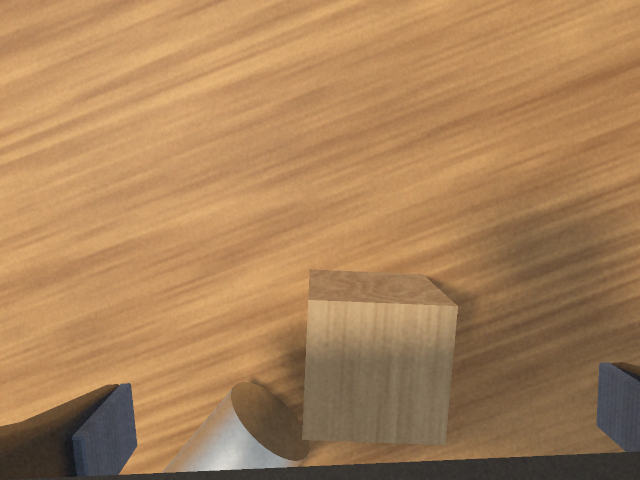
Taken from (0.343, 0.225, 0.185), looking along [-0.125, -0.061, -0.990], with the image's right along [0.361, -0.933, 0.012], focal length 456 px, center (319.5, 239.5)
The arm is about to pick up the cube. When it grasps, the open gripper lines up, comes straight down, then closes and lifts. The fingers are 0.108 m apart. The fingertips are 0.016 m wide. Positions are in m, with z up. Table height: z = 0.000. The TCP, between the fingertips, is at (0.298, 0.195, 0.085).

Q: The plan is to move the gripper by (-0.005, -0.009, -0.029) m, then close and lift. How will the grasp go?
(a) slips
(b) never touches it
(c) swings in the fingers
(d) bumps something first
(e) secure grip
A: b

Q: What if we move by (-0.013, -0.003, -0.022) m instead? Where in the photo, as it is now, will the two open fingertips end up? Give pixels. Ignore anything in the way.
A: (162, 418) and (538, 402)

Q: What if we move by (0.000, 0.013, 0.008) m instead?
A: (60, 413) and (564, 391)
